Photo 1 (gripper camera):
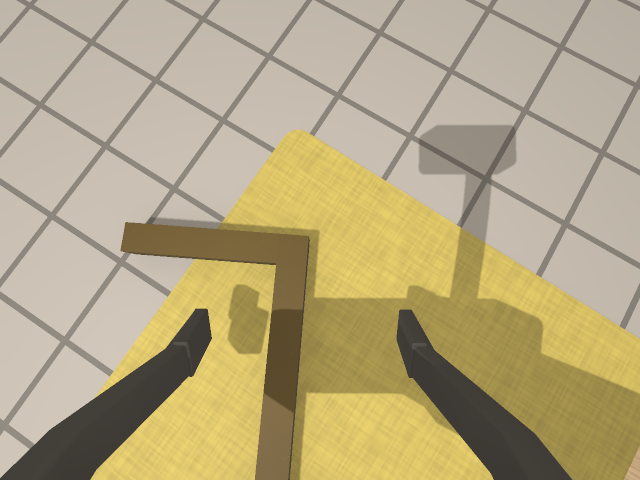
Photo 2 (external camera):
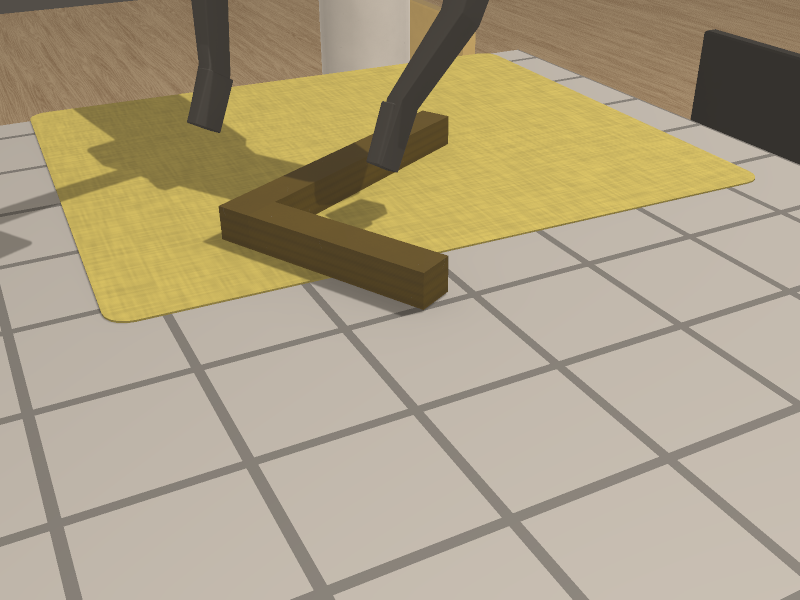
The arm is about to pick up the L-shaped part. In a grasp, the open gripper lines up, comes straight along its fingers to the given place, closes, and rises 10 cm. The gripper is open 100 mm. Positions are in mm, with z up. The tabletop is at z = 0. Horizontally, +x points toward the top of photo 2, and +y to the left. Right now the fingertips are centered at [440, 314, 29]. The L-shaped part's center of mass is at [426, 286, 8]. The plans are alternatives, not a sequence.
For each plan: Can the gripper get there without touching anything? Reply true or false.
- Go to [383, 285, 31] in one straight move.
true
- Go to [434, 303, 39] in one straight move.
true
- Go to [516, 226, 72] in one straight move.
true
